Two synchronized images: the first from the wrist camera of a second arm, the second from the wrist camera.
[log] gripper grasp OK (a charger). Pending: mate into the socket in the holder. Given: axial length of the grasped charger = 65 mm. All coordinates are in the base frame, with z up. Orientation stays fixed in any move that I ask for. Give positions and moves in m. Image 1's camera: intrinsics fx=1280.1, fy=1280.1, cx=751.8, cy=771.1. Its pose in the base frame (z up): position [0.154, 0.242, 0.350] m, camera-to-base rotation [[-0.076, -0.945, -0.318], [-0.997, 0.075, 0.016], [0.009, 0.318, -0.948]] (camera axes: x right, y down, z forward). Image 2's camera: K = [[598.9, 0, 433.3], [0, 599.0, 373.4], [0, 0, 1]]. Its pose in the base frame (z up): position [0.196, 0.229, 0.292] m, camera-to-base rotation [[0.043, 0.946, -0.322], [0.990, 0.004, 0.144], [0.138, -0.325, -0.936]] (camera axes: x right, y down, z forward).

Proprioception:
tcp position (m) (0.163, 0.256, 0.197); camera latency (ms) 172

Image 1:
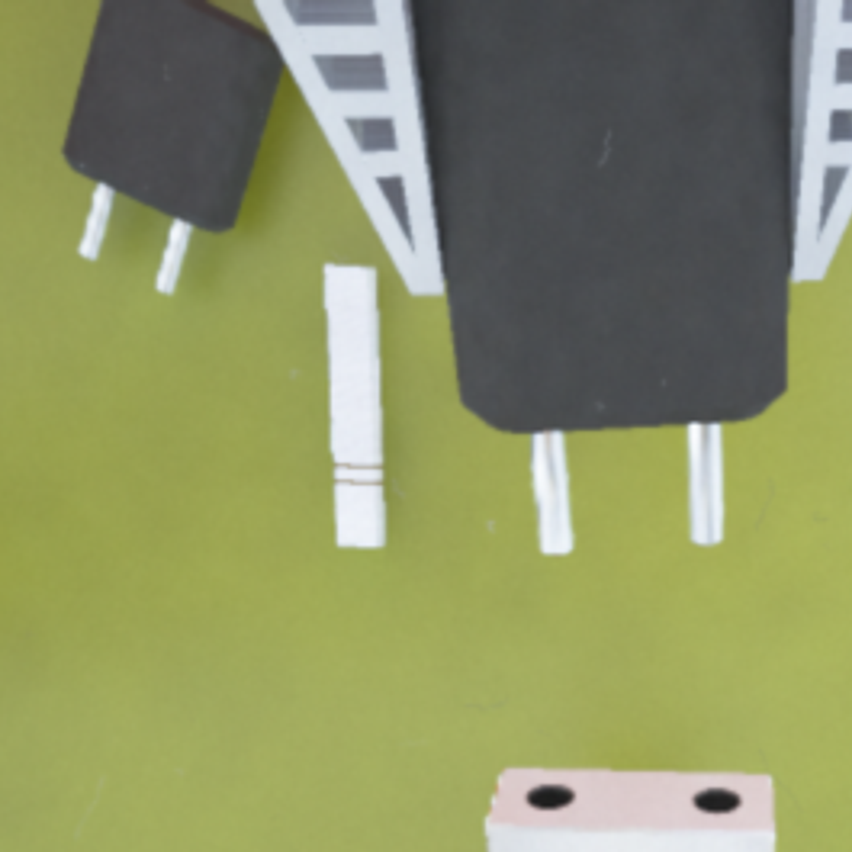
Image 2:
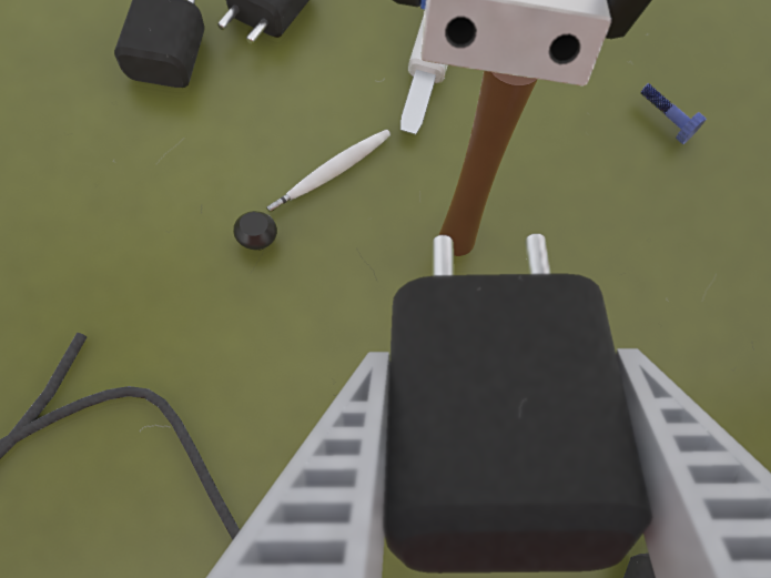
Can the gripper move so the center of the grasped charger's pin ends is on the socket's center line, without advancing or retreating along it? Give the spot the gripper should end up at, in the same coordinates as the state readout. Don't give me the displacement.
(0.156, 0.254, 0.227)
